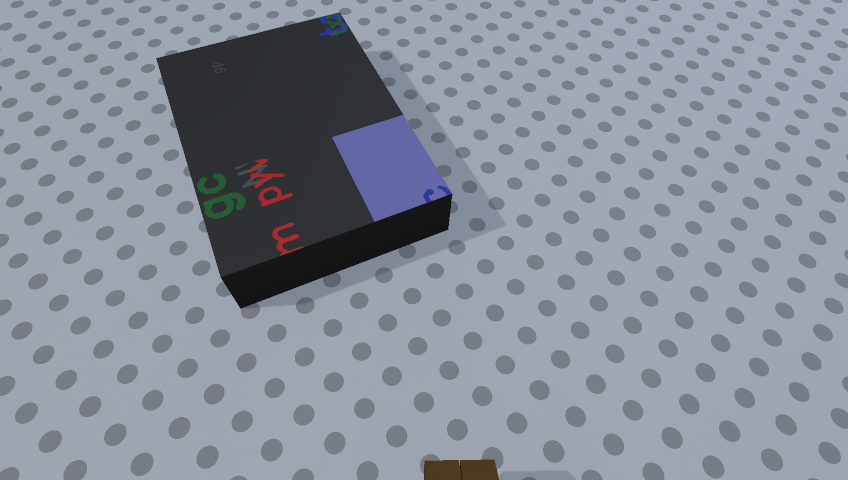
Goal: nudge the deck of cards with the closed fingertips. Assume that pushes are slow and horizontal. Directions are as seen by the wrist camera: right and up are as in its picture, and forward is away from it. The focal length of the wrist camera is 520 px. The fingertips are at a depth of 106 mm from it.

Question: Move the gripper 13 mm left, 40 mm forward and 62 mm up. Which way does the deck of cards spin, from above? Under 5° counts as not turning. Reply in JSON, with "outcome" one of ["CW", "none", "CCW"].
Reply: {"outcome": "CCW"}
